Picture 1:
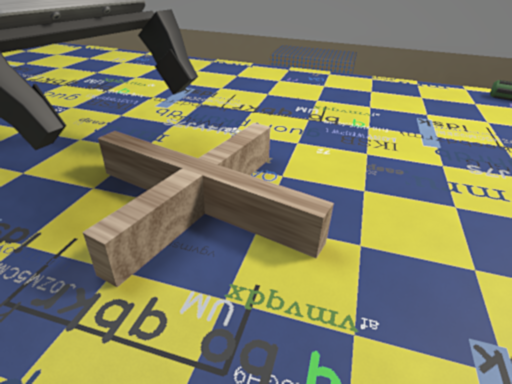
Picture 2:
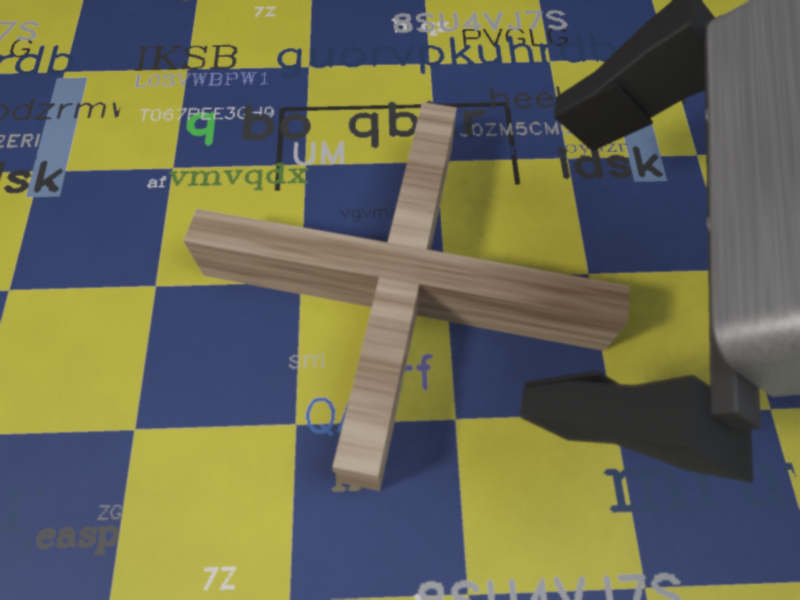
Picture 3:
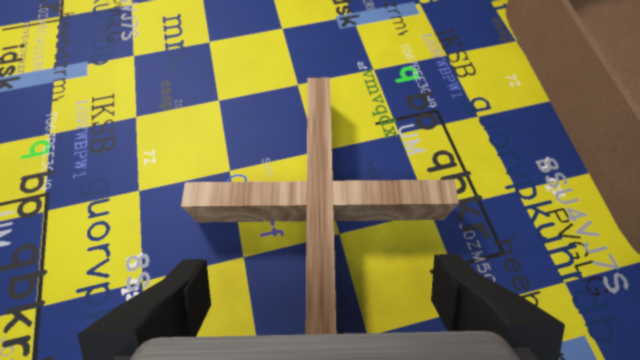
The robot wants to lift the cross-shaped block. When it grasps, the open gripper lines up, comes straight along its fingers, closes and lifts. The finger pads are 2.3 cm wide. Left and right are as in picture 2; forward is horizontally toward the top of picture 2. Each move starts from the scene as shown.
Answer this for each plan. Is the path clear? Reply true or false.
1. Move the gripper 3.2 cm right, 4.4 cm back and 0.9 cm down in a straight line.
true
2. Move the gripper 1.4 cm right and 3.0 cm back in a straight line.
true
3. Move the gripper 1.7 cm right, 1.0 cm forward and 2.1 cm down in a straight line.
true
